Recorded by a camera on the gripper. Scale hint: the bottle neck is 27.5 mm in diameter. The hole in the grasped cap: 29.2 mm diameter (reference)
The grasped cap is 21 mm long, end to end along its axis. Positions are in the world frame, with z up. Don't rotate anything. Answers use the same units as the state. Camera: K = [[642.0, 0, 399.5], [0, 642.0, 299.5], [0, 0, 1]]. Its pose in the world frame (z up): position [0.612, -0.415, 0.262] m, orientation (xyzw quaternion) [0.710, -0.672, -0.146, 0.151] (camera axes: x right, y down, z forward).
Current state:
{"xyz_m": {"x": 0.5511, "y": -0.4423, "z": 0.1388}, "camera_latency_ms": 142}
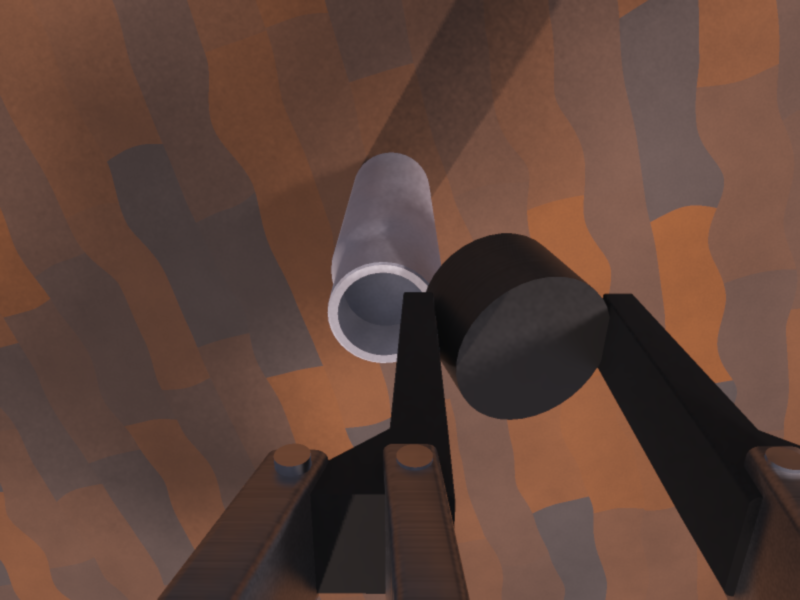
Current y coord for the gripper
-0.4423
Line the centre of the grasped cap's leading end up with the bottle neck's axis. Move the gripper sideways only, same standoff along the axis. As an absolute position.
{"x": 0.5420, "y": -0.4179, "z": 0.1388}
